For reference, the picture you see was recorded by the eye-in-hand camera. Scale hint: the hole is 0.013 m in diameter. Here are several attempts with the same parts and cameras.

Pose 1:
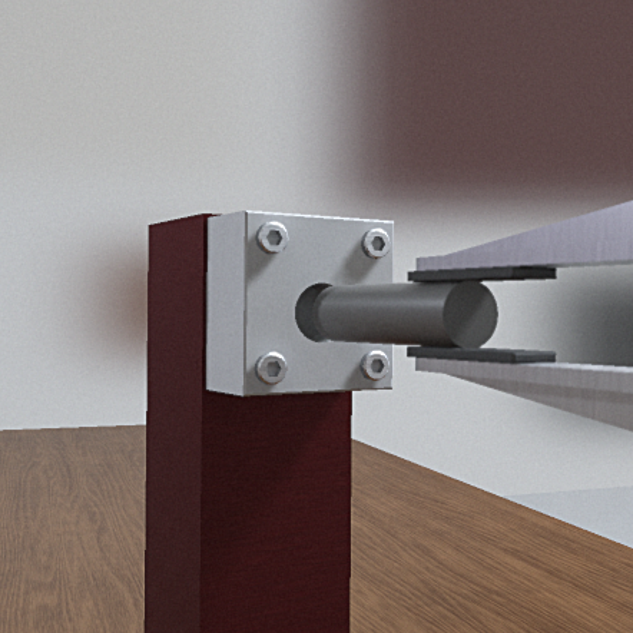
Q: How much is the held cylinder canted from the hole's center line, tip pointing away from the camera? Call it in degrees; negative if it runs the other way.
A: 0
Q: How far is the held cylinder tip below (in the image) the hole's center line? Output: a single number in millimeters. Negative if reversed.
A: 0.1
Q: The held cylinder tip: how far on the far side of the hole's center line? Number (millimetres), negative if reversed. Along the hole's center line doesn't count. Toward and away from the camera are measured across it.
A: 0.0
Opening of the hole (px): [322, 312]

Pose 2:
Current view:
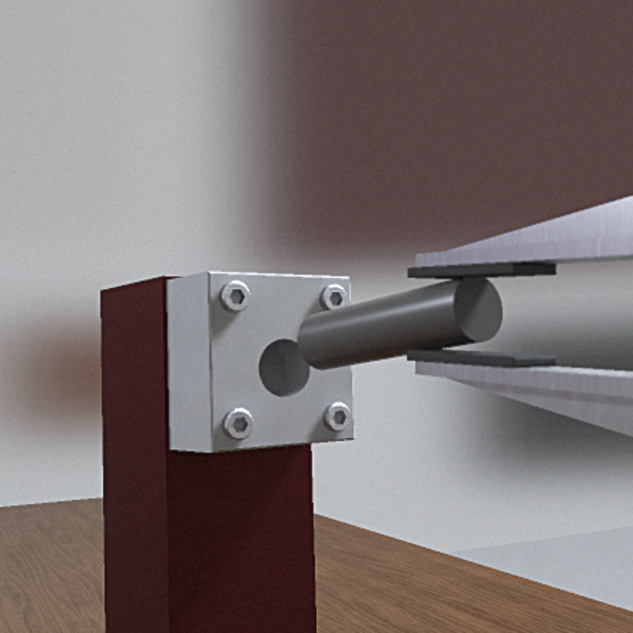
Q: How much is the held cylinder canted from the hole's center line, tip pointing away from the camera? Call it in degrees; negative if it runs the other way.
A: -3
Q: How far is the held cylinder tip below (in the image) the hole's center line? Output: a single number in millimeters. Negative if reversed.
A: -5.1
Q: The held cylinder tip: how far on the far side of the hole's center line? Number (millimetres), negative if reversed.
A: -1.5
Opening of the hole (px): [284, 368]

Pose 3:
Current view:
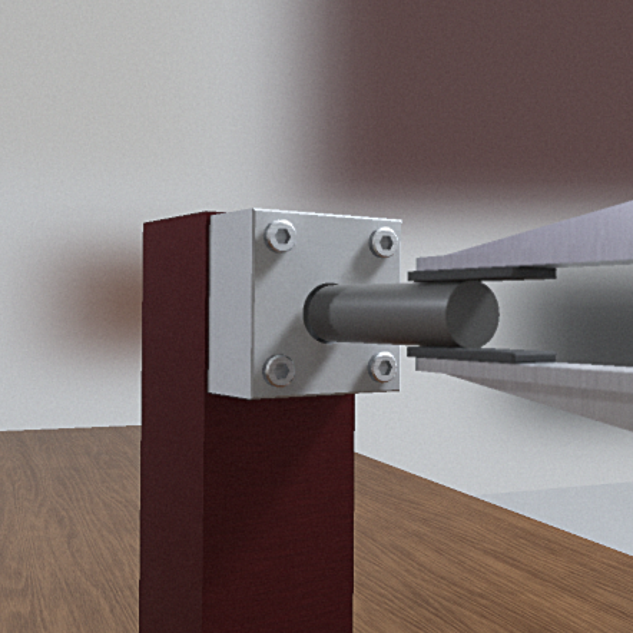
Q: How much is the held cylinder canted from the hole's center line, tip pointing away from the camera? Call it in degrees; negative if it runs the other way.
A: 0
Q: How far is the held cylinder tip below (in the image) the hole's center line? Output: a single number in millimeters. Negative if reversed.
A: 0.0
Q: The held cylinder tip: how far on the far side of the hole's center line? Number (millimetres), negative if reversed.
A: 0.0
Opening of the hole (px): [330, 313]

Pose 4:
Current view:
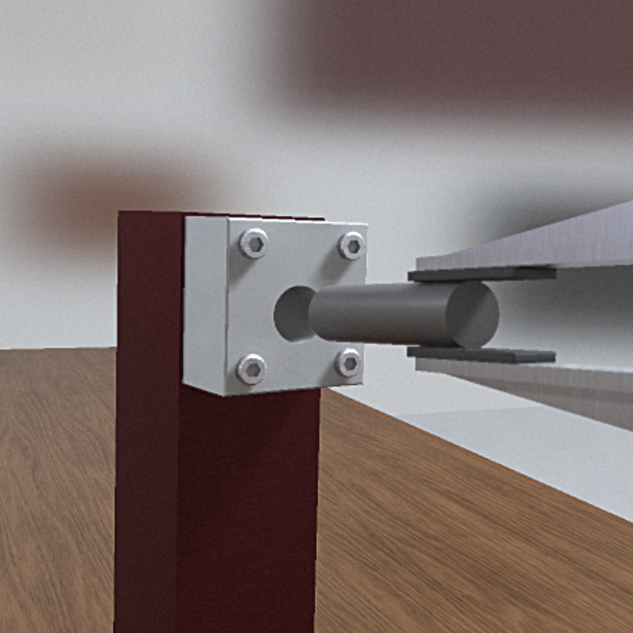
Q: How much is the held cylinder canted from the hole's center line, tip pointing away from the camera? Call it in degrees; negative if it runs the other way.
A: 3
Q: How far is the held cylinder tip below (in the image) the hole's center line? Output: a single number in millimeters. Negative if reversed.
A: -1.4
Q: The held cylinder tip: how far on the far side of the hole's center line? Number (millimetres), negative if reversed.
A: -2.2
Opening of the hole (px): [299, 314]

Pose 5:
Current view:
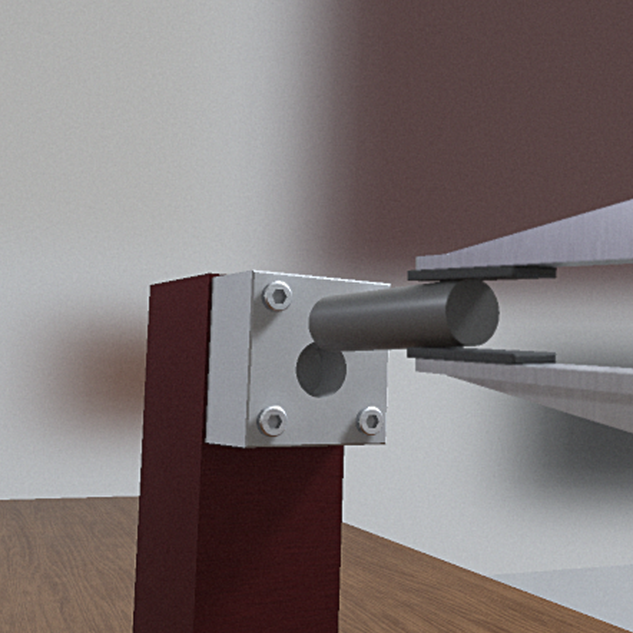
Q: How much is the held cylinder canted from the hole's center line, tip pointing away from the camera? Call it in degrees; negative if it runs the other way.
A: 0
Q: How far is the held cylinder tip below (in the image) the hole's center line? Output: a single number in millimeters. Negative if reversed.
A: -9.7
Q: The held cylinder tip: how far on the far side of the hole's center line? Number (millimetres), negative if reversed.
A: -5.9
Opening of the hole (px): [321, 369]

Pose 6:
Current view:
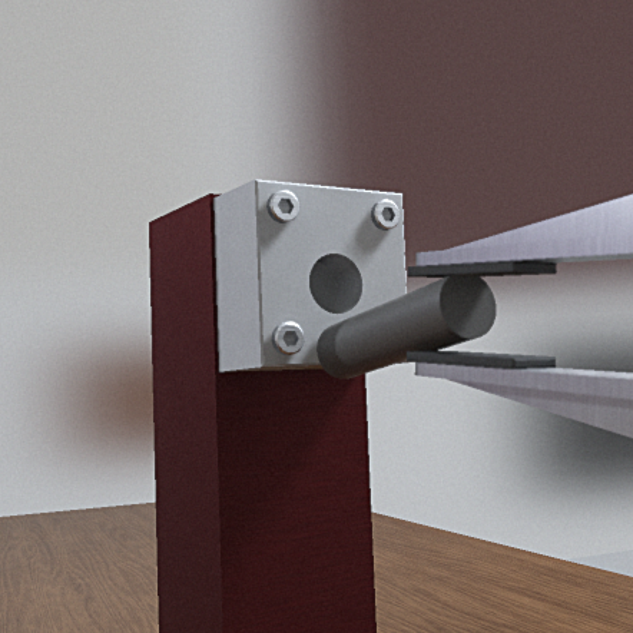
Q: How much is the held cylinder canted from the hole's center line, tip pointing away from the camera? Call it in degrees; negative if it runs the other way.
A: 2
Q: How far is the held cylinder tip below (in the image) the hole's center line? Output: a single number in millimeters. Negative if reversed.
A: 14.3
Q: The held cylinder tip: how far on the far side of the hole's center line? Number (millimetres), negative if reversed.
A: -2.3
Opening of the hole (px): [336, 283]

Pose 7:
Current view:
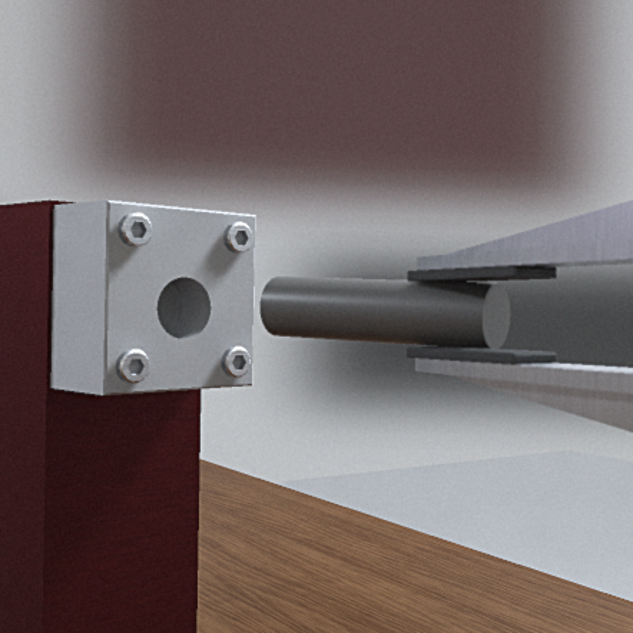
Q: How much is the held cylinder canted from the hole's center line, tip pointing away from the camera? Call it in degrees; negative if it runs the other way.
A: -14
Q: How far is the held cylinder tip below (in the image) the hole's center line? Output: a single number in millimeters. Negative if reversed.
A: -1.0
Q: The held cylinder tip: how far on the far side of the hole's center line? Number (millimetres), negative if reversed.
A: 5.1
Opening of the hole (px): [184, 308]

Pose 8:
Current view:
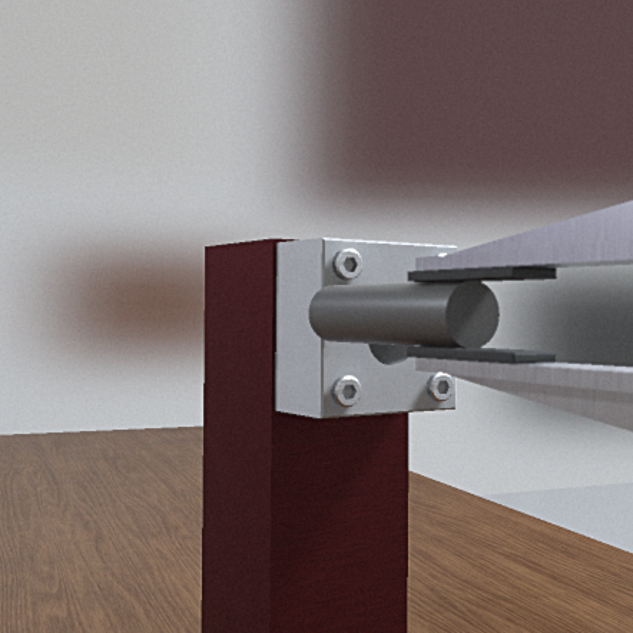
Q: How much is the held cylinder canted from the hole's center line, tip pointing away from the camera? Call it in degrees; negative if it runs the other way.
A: 0
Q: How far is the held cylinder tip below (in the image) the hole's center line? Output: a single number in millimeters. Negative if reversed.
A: -4.6
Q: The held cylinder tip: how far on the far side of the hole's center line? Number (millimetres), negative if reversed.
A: -16.6
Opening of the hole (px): [392, 336]
